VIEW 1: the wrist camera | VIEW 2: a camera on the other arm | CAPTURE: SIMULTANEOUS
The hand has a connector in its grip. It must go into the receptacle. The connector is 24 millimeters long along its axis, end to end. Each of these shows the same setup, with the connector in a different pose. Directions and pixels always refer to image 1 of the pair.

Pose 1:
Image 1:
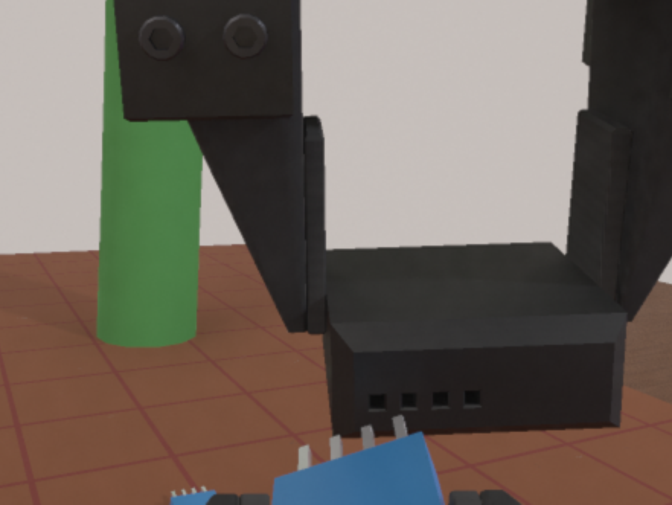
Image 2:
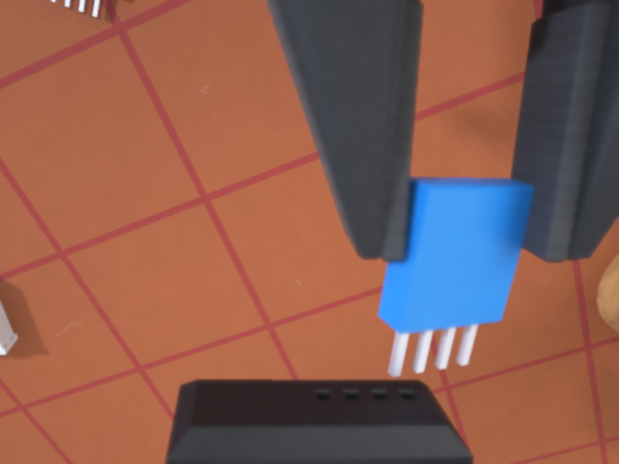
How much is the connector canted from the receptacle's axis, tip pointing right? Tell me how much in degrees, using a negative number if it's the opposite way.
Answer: 2
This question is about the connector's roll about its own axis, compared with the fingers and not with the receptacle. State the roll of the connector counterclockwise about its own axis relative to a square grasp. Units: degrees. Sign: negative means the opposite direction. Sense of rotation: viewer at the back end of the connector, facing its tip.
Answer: 21

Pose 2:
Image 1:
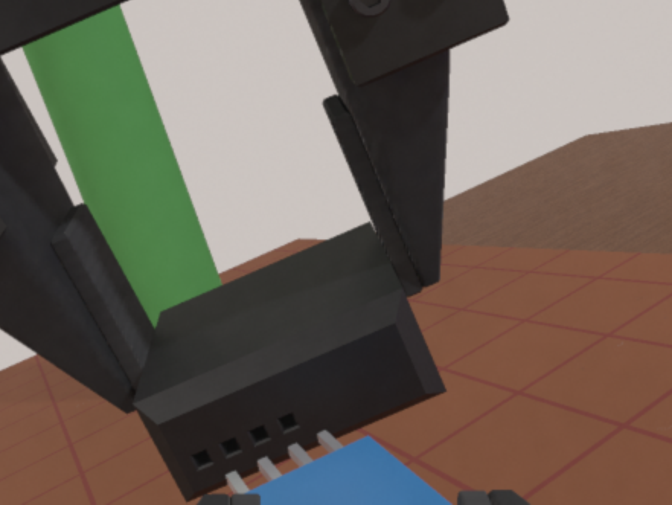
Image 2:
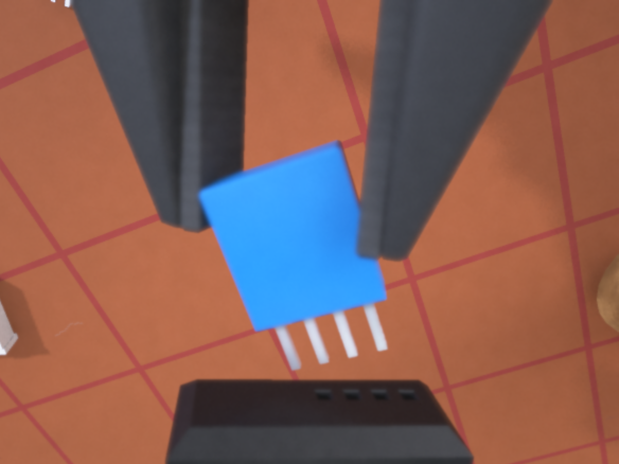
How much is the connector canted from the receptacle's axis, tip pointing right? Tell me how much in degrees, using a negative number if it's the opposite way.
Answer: -21
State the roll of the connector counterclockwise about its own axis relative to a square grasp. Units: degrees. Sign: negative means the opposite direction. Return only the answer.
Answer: 14

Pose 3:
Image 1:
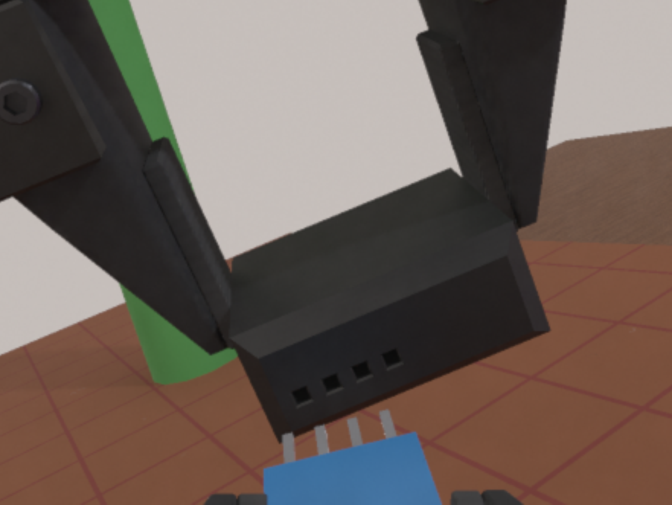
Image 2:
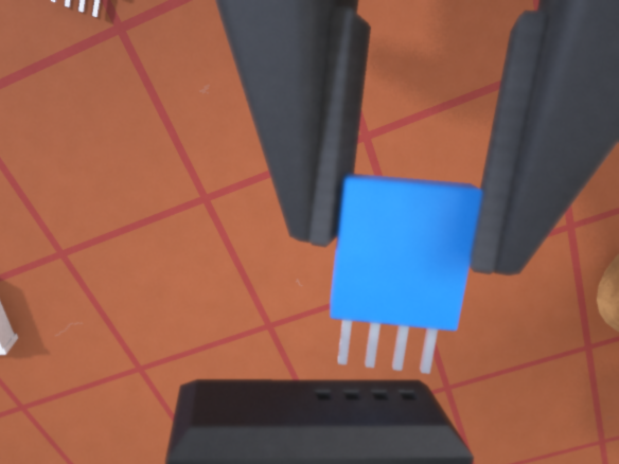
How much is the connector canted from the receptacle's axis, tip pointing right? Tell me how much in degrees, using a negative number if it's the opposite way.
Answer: 1
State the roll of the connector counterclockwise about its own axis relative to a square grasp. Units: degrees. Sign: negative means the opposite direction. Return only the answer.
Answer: 15

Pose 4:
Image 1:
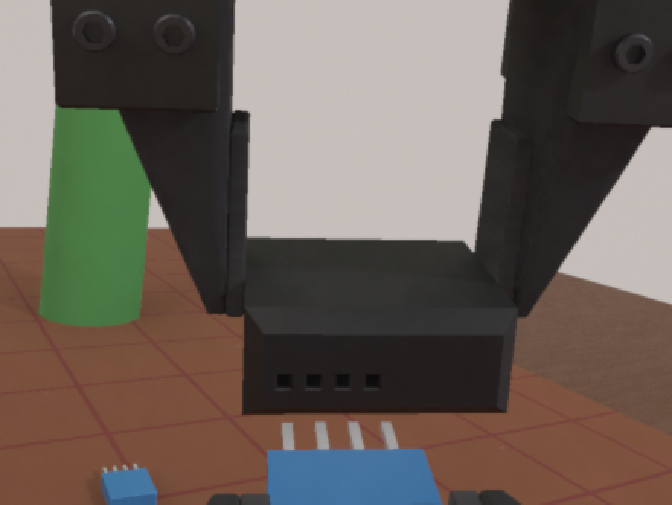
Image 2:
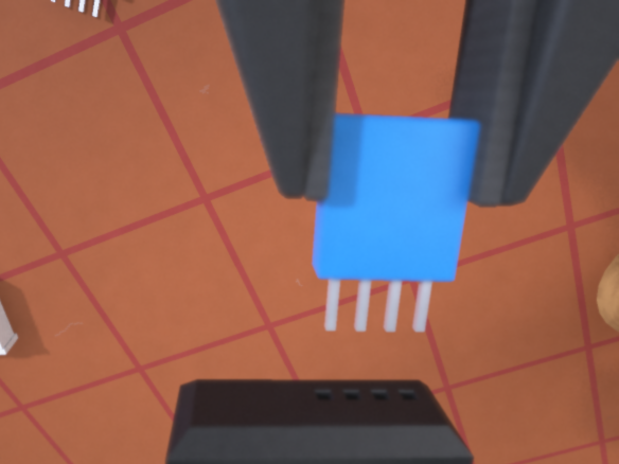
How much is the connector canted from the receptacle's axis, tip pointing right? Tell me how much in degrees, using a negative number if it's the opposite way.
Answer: 0
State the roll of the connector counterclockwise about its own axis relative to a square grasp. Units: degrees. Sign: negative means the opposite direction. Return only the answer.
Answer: 0

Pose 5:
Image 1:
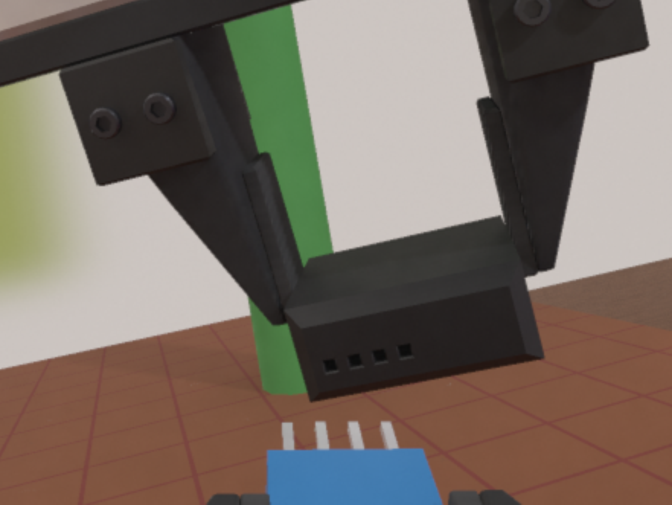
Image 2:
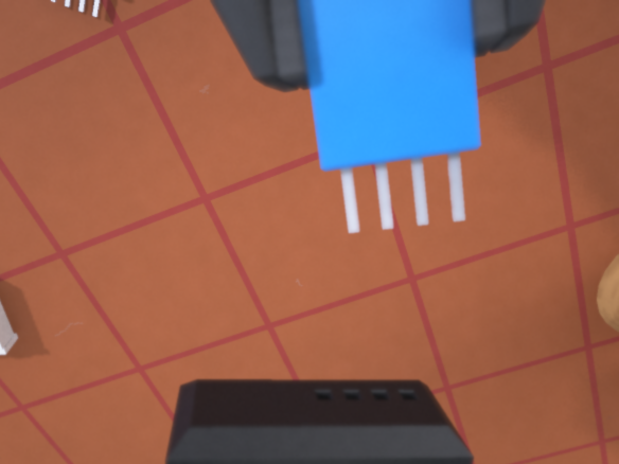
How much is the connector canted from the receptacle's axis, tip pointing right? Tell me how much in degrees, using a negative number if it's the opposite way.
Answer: -13
